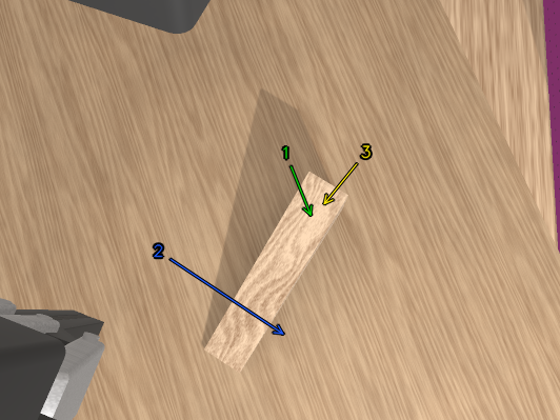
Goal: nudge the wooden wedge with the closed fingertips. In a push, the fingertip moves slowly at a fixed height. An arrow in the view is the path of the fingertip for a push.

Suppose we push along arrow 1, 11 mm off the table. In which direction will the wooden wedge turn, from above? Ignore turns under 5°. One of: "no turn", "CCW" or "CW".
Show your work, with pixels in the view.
The push goes from [291, 166] to [310, 214].
In the view, it goes mostly down.
The center of mass is at [289, 251].
The push's line passes right of the center of mass.
Pushing down, right of the center of mass, turns it clockwise.
Answer: CW
